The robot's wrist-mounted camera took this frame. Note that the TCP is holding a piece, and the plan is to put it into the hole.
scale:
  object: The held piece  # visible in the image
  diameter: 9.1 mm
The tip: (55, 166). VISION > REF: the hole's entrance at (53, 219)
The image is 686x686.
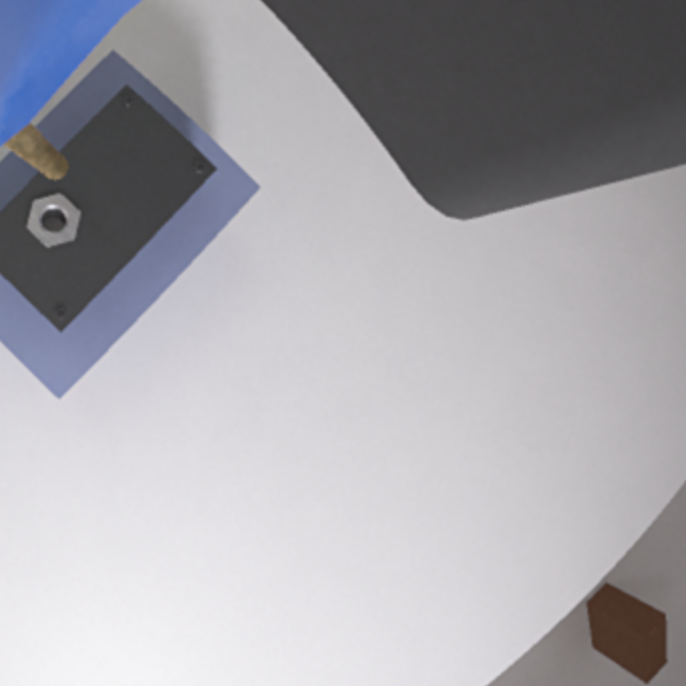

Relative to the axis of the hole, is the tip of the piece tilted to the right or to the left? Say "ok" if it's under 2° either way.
Right

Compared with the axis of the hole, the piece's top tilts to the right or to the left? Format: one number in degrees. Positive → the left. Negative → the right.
11

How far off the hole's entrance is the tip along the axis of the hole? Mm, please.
Can't tell exactly when looking along the axis: about 17 to 43 mm. A side view would help.

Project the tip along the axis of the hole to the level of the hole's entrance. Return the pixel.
(54, 179)

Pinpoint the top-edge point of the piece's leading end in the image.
(54, 154)

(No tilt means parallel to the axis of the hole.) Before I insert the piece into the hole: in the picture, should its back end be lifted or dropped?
Lifted

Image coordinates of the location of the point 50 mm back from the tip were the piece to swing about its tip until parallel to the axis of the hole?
(58, 125)

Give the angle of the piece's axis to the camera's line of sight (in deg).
13°

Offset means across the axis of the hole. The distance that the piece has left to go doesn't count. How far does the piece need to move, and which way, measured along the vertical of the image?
15.9 mm toward the bottom
